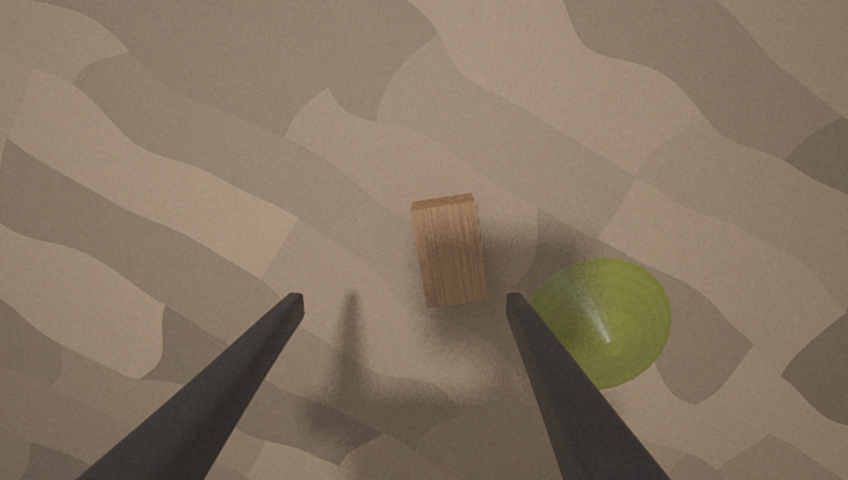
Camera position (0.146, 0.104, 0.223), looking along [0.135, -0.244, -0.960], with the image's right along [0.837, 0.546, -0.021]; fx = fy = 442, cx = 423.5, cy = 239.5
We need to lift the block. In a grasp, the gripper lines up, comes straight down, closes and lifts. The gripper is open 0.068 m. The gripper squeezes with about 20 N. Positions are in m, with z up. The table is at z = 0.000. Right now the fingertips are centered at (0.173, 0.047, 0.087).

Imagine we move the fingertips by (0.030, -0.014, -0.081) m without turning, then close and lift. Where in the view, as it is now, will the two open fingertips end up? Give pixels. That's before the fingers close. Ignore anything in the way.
(383, 288) and (512, 288)

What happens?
It's held firmly, and lifts cleanly.

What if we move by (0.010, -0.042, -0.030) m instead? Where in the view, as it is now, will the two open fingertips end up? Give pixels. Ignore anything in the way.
(295, 362) and (454, 362)

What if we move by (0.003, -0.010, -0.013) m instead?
(306, 314) and (489, 314)
